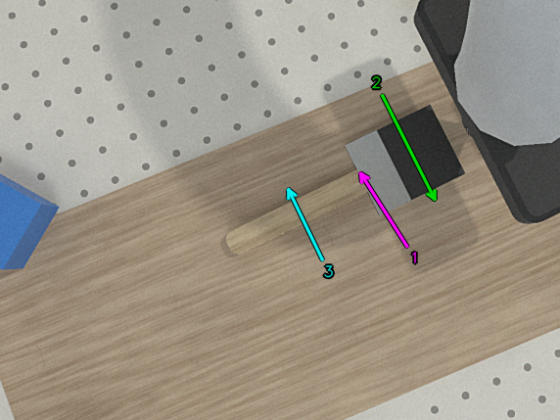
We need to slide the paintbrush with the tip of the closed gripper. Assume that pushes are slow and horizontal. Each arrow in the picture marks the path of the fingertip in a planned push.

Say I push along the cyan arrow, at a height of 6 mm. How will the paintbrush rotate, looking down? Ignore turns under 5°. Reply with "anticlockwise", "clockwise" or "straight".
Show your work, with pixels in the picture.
The push goes from [322, 259] to [288, 189].
In the picture, it goes mostly up.
The center of mass is at [365, 179].
The push's line passes left of the center of mass.
Pushing up, left of the center of mass, turns it clockwise.
Answer: clockwise
